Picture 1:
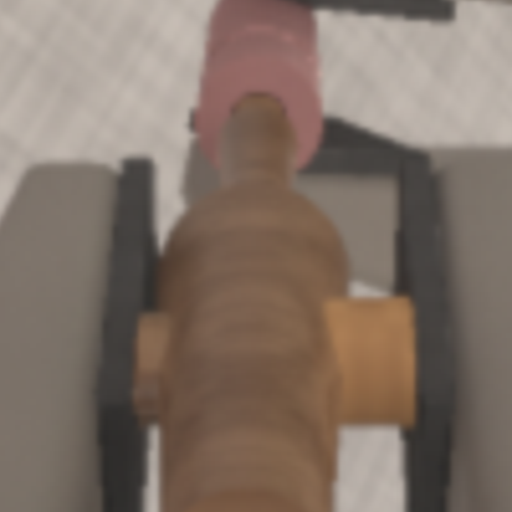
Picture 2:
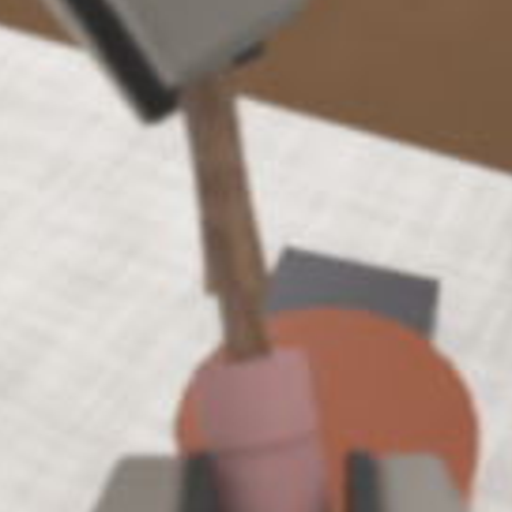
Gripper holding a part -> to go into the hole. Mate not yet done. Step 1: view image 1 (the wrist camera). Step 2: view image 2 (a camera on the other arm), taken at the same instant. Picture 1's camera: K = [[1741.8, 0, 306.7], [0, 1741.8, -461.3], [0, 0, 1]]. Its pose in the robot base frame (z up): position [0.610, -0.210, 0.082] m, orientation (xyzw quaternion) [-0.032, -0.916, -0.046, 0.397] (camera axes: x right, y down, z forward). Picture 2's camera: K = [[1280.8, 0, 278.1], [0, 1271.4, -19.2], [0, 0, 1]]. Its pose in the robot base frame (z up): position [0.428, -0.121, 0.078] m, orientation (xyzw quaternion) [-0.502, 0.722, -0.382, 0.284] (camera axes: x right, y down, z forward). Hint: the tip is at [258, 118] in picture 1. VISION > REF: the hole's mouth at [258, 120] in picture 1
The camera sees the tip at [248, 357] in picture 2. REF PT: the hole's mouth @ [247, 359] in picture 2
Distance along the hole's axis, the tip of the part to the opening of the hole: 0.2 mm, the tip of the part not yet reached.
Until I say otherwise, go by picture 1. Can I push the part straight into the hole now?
Yes. It's lined up and straight, so slide it straight in.
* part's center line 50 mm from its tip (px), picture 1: [249, 417]
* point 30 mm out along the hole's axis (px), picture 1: [252, 269]
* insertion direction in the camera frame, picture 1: [-0.01, -0.01, 1.00]
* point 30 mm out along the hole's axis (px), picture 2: [200, 58]
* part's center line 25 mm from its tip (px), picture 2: [209, 104]
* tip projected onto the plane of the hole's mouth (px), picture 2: [249, 358]
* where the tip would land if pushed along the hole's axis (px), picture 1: [258, 118]
